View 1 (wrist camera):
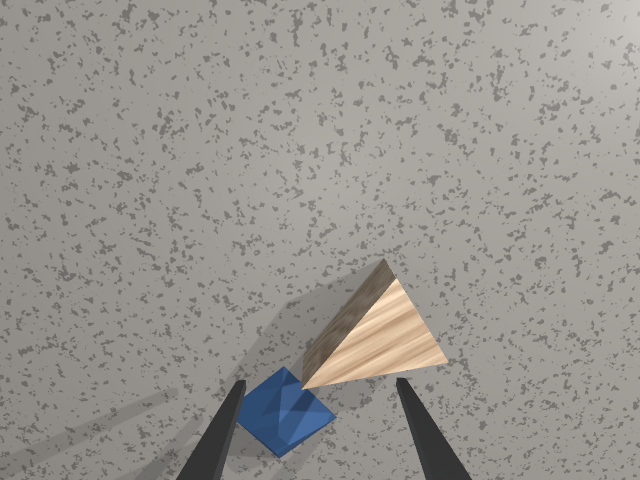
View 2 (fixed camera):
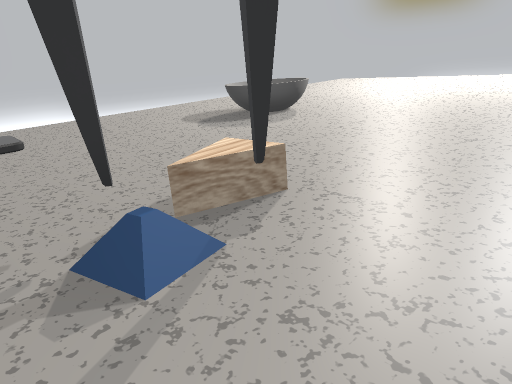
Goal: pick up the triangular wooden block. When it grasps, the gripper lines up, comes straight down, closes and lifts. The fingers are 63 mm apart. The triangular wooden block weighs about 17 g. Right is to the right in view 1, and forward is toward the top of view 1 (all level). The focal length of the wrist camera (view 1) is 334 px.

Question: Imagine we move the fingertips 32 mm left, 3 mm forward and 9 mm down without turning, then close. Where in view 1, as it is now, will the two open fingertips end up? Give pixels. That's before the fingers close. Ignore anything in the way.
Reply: (178, 363) and (320, 361)

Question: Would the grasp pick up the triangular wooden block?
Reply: No.
